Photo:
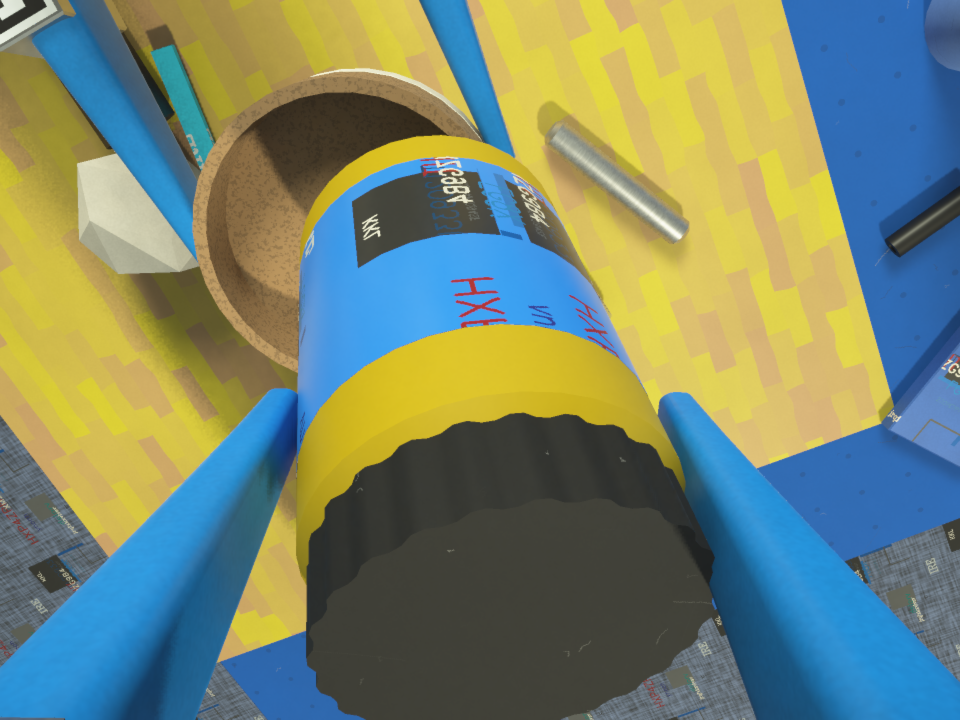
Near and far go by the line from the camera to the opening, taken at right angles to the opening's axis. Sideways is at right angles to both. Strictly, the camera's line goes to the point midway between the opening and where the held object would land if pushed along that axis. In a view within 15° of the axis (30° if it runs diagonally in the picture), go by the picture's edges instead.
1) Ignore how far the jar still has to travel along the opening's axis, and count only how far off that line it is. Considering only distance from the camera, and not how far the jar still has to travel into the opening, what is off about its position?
It is too close to the camera
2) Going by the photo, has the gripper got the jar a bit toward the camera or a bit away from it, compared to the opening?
A bit toward the camera, 7 mm.
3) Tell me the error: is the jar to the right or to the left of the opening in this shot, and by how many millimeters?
To the right, 15 millimeters
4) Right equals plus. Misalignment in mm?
15 mm
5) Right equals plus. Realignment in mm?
-15 mm
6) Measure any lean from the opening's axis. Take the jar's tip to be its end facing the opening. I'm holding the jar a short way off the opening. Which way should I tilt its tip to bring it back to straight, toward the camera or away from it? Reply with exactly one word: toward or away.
away
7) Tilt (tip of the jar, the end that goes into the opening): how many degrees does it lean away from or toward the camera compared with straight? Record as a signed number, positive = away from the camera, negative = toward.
-10.7°
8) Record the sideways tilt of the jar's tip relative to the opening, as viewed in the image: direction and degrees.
Left, 15.2°
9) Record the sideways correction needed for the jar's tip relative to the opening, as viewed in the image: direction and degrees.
Right, 15.2°
